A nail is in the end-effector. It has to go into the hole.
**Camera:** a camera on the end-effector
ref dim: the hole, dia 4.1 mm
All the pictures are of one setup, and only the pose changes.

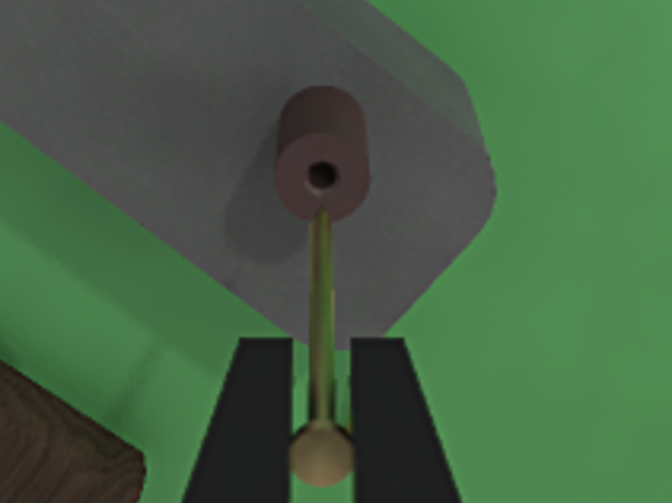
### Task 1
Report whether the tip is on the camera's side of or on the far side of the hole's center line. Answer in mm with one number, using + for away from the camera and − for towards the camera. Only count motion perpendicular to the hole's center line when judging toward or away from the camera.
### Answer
-0.4

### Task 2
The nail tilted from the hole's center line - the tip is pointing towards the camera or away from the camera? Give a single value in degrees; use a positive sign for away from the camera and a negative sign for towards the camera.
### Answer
0

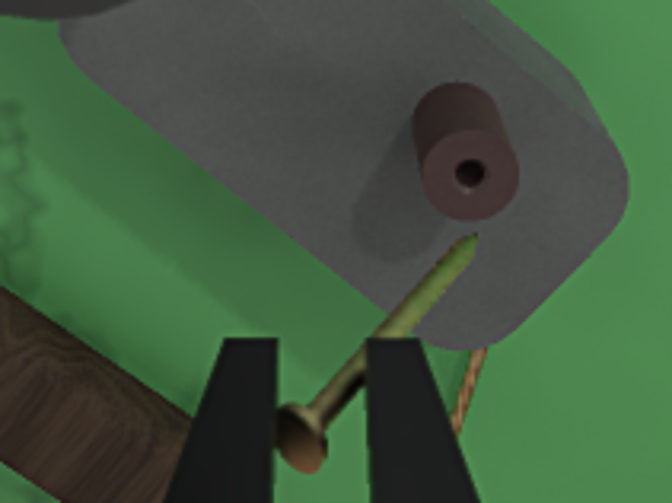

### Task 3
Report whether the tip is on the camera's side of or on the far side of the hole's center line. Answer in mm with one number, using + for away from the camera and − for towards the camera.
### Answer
+1.1

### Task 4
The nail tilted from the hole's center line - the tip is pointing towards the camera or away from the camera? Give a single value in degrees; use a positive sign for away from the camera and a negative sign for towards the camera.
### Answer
+11

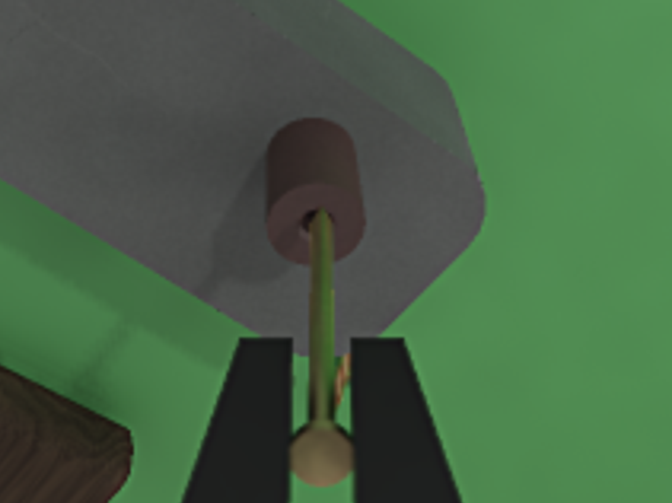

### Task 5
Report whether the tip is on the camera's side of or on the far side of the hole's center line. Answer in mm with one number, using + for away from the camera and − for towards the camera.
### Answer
-5.2

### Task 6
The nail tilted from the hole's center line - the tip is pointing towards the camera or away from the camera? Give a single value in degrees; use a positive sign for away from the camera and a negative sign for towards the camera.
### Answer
+8

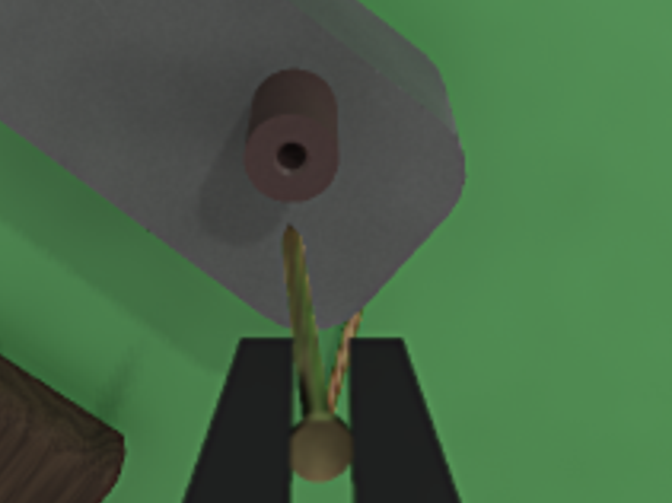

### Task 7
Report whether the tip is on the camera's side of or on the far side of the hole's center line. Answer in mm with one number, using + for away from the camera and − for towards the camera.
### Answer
+3.2

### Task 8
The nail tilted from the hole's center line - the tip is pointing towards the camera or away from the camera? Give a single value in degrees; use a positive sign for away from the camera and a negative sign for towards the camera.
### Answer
+5

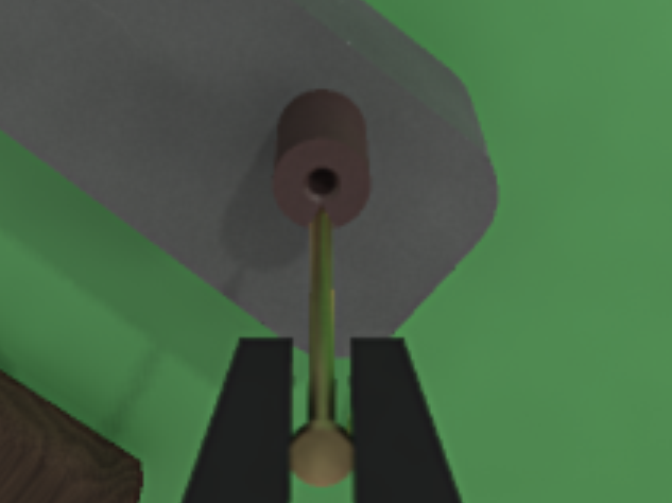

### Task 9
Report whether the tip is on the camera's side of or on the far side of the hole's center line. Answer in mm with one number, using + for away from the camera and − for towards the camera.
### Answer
0.0

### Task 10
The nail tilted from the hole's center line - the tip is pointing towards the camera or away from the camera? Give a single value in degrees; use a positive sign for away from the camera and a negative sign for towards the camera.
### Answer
0
